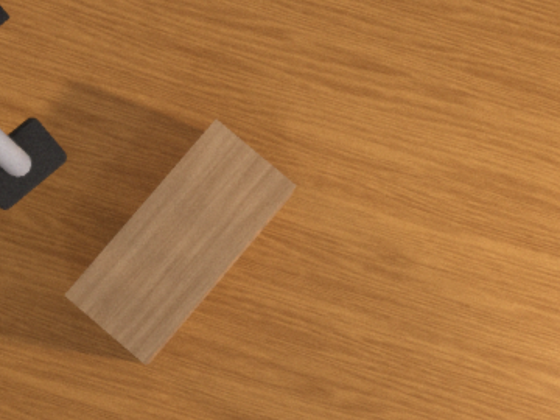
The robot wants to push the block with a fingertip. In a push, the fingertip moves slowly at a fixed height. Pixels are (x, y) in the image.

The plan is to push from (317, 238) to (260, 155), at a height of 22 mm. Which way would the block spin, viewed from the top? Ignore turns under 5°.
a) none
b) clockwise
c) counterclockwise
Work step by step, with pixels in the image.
In the image, it goes mostly up.
The center of mass is at (181, 244).
The push's line passes right of the center of mass.
Pushing up, right of the center of mass, turns it counterclockwise.
Answer: c
